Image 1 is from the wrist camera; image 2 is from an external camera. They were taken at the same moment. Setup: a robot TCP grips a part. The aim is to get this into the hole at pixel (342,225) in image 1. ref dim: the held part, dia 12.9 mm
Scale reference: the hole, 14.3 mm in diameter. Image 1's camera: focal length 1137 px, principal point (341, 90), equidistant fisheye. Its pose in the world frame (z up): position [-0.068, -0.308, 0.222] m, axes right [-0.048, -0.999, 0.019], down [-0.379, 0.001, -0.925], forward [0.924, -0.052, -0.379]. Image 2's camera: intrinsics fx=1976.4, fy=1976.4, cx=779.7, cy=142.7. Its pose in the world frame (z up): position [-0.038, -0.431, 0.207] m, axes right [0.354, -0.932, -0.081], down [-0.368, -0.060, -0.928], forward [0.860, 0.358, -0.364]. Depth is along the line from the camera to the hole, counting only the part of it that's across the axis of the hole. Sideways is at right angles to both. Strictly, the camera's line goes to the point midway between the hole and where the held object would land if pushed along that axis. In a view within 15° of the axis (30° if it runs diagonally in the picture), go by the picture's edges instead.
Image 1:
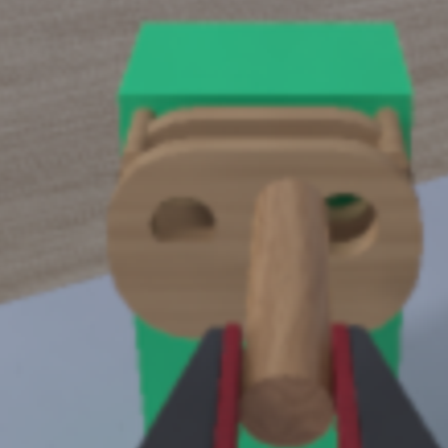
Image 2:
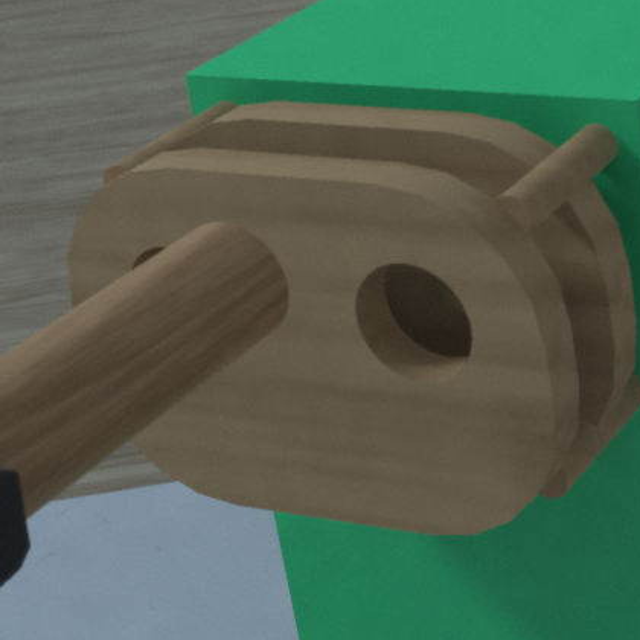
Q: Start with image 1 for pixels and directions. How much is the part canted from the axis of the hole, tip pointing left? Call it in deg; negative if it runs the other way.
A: -1
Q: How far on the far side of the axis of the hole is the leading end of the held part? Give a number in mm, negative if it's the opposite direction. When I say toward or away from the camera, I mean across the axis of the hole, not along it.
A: -11.8
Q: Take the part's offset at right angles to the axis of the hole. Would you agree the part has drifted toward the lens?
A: Yes
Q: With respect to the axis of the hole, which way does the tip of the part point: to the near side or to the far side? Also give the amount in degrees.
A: 0°
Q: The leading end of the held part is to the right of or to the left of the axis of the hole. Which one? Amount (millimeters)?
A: 9.4 mm left
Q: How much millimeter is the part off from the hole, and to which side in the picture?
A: 9.4 mm to the left
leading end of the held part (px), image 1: (290, 211)
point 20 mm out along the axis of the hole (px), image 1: (348, 280)
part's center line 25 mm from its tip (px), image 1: (289, 286)
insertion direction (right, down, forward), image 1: [-0.05, -0.38, 0.92]
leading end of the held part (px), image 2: (234, 280)
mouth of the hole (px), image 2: (413, 323)
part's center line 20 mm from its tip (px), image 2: (103, 373)
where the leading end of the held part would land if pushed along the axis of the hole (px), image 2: (315, 221)
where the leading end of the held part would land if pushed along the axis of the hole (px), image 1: (290, 174)
